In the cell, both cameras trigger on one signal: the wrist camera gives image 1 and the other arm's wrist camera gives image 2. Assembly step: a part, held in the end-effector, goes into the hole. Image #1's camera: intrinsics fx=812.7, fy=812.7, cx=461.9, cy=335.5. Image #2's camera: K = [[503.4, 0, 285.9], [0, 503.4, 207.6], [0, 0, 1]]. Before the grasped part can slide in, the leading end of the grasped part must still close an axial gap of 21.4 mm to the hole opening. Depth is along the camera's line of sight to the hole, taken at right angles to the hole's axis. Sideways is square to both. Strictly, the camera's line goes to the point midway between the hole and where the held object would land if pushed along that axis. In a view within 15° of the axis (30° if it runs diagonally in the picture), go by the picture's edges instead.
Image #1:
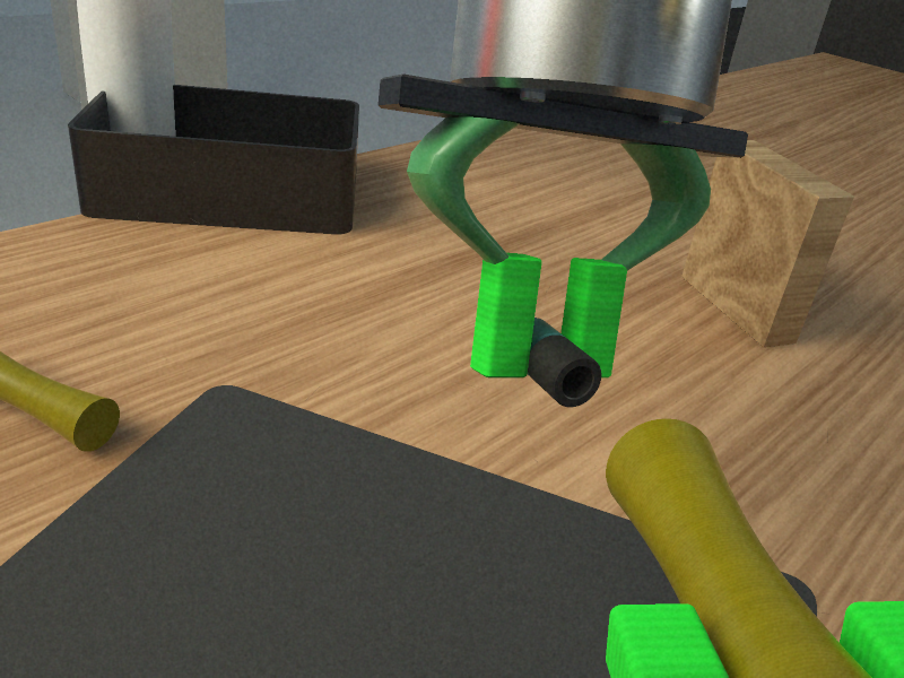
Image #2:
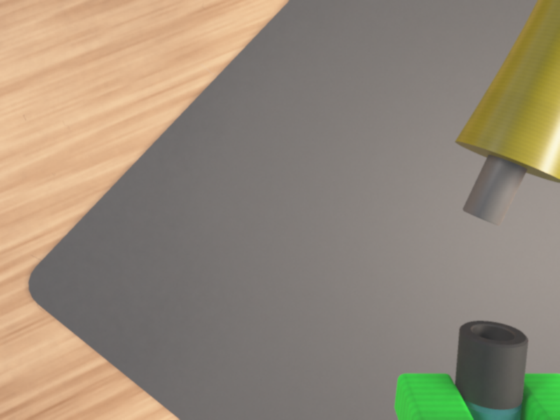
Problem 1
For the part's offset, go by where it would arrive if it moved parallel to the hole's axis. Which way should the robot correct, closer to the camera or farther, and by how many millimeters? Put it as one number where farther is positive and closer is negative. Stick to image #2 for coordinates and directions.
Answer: -0.8 mm
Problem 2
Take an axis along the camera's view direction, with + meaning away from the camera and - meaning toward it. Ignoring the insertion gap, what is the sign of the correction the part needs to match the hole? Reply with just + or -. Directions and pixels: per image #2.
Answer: -
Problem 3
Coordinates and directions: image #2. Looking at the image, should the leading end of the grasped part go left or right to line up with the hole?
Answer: Right
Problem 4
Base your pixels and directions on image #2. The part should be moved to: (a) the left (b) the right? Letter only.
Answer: b
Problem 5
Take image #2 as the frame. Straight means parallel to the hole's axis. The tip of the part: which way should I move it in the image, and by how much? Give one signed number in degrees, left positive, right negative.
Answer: -20°
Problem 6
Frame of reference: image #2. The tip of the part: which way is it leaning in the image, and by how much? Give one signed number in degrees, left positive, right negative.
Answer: 20°
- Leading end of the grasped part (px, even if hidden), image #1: x=644, y=441
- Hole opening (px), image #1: x=578, y=382
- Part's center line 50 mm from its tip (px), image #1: x=739, y=604
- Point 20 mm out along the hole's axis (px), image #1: x=630, y=427
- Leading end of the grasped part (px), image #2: x=480, y=218
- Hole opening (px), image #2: x=493, y=332
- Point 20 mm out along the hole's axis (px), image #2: x=502, y=228
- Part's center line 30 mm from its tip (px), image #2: x=555, y=63
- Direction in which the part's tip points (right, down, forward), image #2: [-0.37, 0.91, 0.17]
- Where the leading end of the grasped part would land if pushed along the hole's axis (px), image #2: x=471, y=327
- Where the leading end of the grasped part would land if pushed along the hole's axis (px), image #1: x=587, y=392
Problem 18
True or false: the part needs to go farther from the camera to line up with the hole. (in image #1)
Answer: False
